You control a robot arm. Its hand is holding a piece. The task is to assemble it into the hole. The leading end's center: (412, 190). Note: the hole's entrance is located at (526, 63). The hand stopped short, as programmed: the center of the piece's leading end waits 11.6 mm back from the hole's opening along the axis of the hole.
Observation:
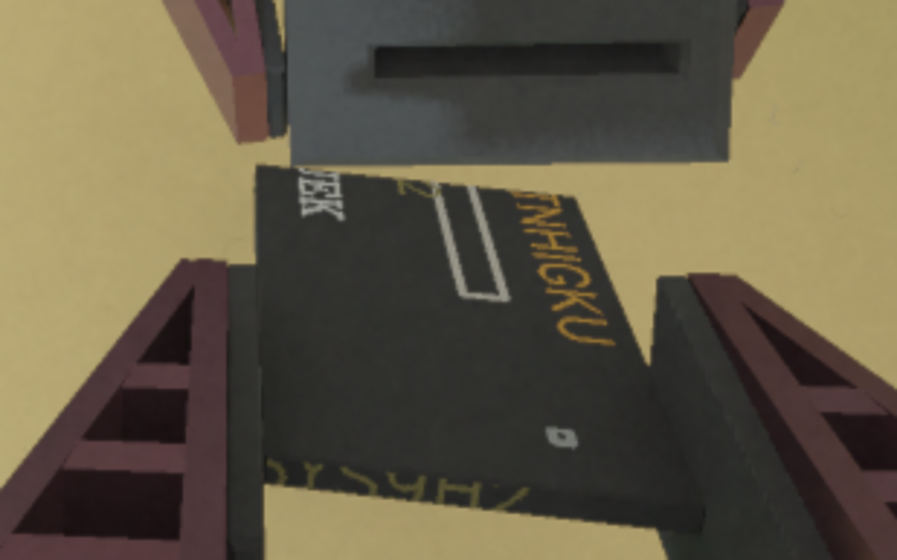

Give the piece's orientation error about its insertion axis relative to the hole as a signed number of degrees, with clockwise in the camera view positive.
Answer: 7°
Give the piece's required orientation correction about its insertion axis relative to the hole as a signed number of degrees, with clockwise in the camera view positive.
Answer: -7°
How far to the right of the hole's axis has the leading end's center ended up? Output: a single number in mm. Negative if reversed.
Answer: -11.6
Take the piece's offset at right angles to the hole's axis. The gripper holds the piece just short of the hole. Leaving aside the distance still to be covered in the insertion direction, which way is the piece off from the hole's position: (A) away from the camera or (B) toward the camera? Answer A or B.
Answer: A
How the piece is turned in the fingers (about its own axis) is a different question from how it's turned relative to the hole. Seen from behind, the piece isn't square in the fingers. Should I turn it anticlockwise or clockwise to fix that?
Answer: anticlockwise
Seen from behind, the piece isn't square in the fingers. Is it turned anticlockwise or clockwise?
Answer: clockwise
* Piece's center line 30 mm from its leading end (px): (475, 470)
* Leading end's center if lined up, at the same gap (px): (556, 129)
